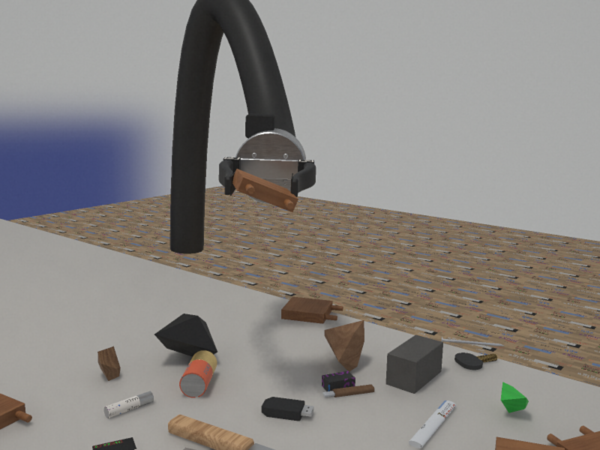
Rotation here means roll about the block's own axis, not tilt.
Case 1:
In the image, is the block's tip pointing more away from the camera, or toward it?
Toward
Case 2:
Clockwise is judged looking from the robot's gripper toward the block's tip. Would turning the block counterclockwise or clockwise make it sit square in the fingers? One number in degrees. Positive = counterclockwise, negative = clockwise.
-21
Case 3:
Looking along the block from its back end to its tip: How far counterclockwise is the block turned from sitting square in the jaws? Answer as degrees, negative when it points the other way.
+21
